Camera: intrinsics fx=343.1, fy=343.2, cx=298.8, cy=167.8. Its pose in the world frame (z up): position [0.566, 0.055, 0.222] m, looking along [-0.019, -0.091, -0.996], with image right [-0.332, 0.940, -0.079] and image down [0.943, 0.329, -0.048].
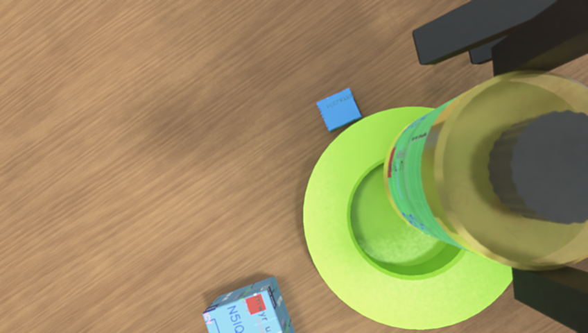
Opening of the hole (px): [410, 216]
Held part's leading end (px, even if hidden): [444, 174]
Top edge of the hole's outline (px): [416, 156]
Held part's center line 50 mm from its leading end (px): [499, 171]

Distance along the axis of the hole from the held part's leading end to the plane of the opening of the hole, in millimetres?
Hard to tell when looking along the axis: probably 0 to 18 mm. A side view would settle it.
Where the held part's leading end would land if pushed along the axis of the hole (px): [438, 175]

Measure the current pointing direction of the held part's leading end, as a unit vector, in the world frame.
[0.02, -0.07, -1.00]

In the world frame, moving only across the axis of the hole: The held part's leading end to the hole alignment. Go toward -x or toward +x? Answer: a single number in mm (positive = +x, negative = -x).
26.5

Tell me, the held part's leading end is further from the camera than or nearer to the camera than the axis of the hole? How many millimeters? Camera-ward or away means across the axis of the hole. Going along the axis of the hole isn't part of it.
Further, 13.0 mm

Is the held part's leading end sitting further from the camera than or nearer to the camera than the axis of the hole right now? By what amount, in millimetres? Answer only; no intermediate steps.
Further, 13.0 mm

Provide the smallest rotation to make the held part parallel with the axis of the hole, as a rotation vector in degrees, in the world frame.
[4, 1, 0]

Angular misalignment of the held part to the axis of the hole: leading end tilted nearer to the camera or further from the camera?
Nearer
